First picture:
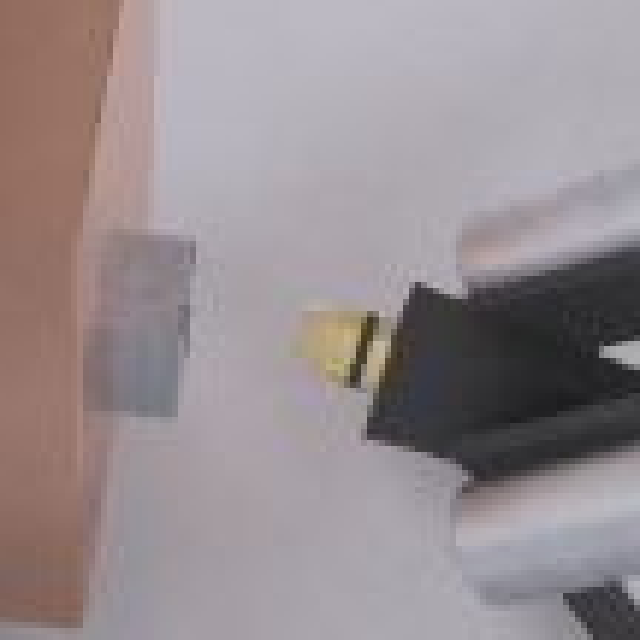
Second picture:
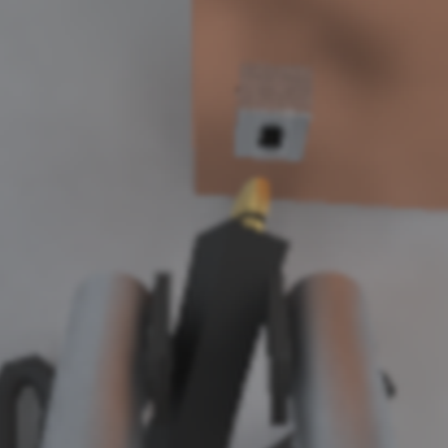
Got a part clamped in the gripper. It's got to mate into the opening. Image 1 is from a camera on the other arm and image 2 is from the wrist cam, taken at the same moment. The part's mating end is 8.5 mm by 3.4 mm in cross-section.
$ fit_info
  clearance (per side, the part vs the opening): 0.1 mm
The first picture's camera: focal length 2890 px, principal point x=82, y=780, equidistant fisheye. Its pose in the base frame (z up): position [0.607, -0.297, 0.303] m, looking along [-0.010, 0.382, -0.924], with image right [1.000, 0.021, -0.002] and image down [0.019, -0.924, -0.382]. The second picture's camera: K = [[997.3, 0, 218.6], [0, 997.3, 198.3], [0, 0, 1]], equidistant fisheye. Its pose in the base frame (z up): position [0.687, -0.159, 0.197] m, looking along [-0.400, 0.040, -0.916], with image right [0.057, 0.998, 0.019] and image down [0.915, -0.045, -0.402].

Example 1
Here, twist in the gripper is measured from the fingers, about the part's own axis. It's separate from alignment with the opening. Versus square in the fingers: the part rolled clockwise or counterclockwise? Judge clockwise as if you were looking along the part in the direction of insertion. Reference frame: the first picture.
clockwise

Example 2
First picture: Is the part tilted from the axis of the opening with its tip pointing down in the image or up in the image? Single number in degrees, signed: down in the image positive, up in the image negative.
-11

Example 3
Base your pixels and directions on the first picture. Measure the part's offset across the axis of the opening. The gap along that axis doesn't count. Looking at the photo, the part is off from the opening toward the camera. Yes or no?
Yes

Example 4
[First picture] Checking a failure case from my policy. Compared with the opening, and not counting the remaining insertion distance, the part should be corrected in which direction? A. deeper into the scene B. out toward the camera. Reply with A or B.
A

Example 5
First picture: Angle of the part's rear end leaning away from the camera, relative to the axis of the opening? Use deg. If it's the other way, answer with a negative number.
-4

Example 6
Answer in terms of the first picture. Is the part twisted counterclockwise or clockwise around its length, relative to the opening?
clockwise

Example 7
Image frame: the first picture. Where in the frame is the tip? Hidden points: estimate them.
x=298, y=329

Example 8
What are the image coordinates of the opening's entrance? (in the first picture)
x=186, y=330

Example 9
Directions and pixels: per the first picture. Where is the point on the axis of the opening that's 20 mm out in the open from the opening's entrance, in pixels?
x=383, y=355

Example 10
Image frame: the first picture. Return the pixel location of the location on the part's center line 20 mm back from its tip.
x=490, y=393

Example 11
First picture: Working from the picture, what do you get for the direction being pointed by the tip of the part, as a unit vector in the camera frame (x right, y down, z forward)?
[-0.94, -0.32, 0.09]

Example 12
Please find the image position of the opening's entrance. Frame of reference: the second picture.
x=271, y=137

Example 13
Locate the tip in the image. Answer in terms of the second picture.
x=257, y=182

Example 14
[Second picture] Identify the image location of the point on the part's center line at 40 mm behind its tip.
x=187, y=435

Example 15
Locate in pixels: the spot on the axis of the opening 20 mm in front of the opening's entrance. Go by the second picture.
x=265, y=251

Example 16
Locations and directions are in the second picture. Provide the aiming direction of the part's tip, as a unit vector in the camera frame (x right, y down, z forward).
[0.26, -0.90, 0.36]

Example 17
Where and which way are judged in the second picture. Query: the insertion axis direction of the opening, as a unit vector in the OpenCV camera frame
[0.06, -0.91, 0.40]

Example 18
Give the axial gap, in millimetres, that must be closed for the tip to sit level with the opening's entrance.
11.2 mm

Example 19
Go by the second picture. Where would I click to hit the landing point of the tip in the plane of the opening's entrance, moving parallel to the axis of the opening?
x=260, y=118

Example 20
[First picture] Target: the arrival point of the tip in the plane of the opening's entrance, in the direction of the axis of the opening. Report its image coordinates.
x=186, y=315

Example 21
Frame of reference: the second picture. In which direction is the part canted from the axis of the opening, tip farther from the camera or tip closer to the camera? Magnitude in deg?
closer, 2°

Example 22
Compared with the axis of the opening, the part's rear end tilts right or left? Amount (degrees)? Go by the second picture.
left, 11°

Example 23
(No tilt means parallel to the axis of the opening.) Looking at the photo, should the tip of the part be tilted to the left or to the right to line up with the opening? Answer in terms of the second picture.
To the left.

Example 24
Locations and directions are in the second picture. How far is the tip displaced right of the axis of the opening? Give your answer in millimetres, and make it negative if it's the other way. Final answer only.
-1.8

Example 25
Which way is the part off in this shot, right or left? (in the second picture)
It's off to the left.
